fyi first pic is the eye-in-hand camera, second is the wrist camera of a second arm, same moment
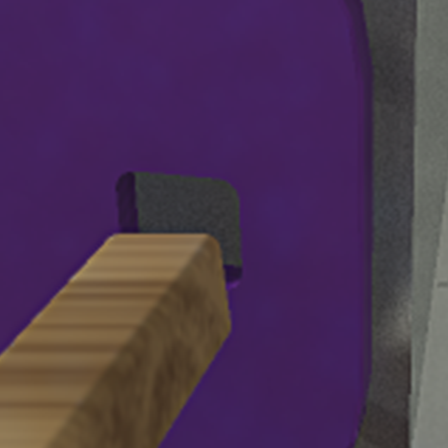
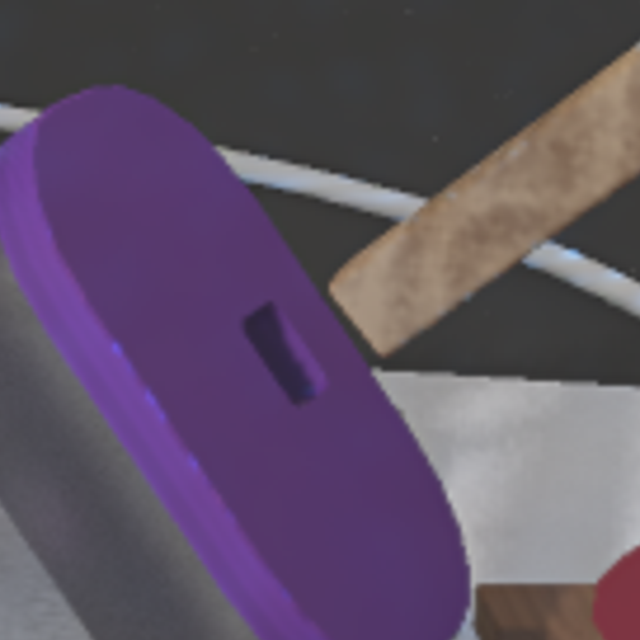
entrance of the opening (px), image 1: (180, 231)
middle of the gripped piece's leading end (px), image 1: (170, 285)
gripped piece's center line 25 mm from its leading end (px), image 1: (70, 417)
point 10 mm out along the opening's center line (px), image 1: (147, 277)
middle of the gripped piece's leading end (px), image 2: (365, 310)
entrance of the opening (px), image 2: (285, 354)
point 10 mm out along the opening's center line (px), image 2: (359, 305)
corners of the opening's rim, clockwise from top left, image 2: (237, 323), (273, 298), (331, 384), (297, 412)
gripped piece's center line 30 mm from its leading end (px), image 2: (591, 144)
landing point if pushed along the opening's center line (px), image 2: (295, 356)
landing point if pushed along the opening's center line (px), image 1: (200, 241)

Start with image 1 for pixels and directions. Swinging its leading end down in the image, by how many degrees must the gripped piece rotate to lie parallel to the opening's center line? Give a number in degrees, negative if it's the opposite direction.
-3

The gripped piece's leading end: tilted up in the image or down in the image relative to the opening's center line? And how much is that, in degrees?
down, 3°

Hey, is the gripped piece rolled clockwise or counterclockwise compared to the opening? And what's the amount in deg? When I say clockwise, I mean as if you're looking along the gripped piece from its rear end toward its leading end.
counterclockwise, 5°

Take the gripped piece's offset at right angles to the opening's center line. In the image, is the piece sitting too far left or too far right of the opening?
Right

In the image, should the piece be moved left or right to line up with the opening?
Left

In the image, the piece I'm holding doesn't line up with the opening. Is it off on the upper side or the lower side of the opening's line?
lower

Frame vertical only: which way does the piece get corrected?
Toward the top
